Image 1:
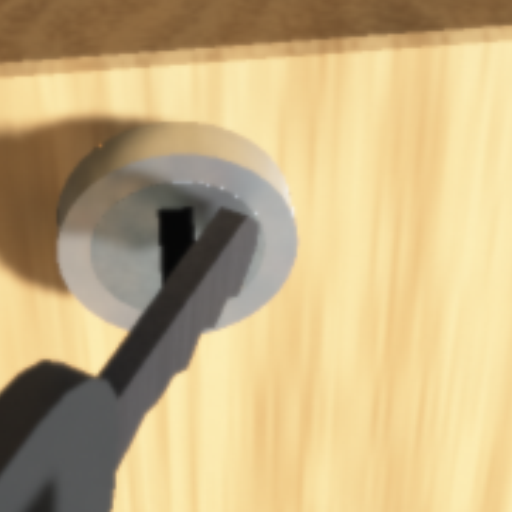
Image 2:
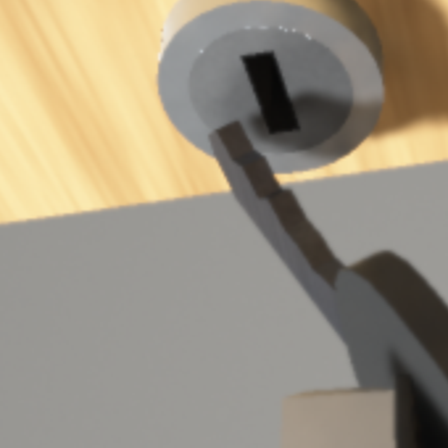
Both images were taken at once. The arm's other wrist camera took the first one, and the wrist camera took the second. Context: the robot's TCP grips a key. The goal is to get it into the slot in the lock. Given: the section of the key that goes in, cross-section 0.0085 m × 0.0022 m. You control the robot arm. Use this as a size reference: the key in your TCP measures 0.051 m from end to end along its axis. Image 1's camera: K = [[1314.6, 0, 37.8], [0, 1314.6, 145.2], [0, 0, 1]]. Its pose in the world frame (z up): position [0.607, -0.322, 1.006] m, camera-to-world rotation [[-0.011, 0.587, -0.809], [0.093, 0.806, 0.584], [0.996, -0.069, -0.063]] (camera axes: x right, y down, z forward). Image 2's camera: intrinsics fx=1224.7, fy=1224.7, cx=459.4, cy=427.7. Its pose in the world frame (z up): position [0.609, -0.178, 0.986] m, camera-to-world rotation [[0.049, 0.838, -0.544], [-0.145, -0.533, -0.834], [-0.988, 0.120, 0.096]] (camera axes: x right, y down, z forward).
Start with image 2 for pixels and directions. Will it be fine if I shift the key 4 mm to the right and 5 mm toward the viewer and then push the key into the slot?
Not yet. Tilt the key's rear end 28° to the left and 9° away from the viewer, pivoting on its tip. Roll it 5° anticlockwise, as seen from its rear end. Then make that move, and slide it straight in.
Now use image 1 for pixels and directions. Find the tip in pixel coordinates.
[245, 231]
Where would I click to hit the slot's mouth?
[177, 250]
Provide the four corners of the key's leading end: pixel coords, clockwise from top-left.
[233, 214], [259, 223], [256, 247], [230, 238]
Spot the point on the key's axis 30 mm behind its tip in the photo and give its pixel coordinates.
[61, 493]
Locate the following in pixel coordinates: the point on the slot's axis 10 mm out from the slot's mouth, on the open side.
[187, 335]
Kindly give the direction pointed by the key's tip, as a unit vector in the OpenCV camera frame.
[0.50, -0.52, 0.69]
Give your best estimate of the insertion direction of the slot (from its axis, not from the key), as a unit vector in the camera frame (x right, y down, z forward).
[0.01, -0.59, 0.81]
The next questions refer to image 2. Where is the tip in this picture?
[222, 140]
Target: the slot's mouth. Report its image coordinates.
[271, 93]
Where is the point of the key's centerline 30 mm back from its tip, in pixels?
[389, 357]
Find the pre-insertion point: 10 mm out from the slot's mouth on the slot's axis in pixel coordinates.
[267, 175]
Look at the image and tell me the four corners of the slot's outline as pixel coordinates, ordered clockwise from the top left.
[240, 55], [273, 50], [301, 129], [269, 134]
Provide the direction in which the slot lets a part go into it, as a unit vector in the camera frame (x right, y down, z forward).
[-0.05, -0.84, 0.54]
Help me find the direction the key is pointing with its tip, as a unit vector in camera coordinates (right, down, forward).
[-0.53, -0.69, 0.49]
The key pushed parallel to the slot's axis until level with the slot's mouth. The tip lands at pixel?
[223, 127]
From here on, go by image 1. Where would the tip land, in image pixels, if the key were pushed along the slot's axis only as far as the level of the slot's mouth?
[242, 217]
